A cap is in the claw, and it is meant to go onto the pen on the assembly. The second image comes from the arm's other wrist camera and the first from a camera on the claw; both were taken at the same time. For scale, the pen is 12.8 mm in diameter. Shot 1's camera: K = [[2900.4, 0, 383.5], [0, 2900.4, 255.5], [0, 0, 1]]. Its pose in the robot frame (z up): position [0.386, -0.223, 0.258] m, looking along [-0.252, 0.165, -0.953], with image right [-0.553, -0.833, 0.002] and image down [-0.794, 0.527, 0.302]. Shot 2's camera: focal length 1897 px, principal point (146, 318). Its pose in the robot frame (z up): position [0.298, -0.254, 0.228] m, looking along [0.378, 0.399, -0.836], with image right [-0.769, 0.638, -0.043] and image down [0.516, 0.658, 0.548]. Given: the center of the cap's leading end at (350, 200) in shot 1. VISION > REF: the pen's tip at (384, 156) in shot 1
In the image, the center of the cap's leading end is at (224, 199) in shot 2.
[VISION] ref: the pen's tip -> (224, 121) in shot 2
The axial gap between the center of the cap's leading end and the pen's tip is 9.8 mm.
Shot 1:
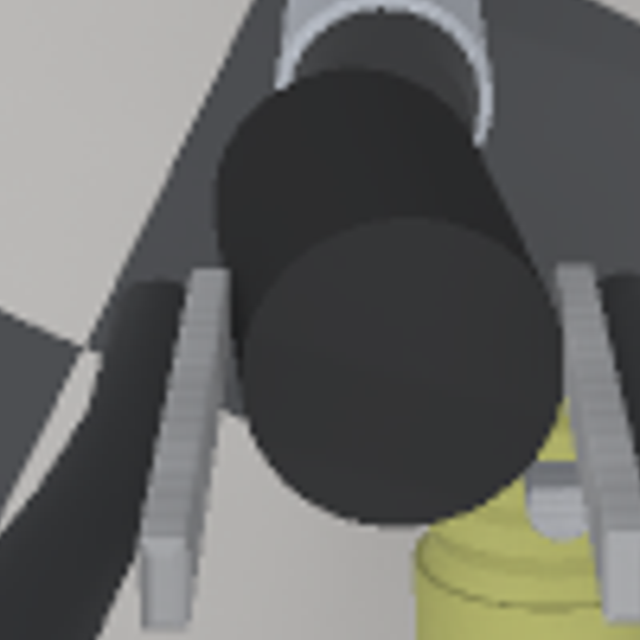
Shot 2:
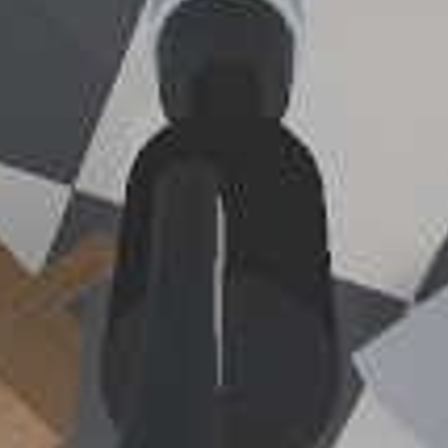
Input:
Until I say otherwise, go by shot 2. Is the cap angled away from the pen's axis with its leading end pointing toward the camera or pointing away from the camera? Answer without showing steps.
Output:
away
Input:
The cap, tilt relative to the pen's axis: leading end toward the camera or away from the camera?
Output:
away
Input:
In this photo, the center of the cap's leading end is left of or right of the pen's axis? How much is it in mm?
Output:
0.2 mm right
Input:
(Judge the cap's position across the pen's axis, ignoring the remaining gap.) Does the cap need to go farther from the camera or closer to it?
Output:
Closer to the camera, by 2.0 mm.
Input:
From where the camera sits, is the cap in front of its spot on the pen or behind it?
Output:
behind
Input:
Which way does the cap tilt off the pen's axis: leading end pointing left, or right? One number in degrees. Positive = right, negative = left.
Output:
0
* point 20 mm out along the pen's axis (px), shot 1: (385, 252)
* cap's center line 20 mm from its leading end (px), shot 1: (384, 309)
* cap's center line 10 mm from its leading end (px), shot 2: (223, 252)
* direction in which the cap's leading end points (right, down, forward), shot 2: [0.05, -0.46, 0.89]
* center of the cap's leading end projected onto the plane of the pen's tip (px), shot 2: (225, 142)
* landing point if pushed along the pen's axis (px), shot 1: (351, 155)
